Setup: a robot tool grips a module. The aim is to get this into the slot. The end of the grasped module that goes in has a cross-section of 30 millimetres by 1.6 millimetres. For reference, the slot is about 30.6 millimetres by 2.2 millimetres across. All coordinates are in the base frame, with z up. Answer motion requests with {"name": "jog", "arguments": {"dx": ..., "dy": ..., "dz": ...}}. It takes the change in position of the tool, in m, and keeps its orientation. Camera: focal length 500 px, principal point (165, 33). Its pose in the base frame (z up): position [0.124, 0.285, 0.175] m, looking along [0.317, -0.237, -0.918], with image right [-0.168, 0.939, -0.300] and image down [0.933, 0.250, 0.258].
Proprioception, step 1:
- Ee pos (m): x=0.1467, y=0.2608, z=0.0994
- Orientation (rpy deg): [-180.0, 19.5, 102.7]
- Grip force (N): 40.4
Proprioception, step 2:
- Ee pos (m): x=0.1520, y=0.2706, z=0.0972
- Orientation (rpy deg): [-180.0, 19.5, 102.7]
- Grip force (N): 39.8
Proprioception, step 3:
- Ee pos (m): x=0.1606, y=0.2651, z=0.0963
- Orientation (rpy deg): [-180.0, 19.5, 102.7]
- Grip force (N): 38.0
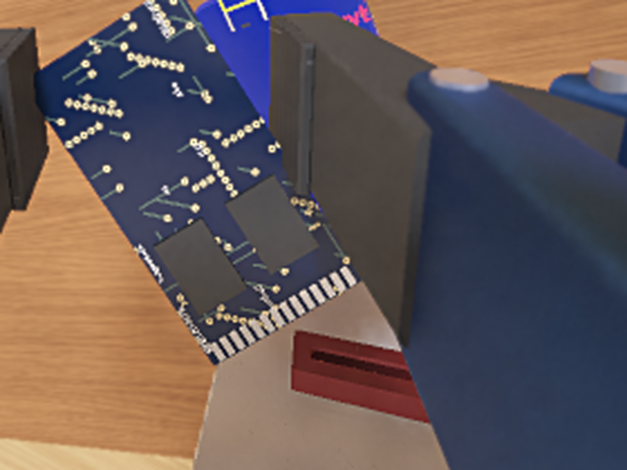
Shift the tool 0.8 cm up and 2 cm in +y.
{"name": "jog", "arguments": {"dx": 0.0000, "dy": 0.0200, "dz": 0.0080}}

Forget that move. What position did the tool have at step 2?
x=0.1520, y=0.2706, z=0.0972
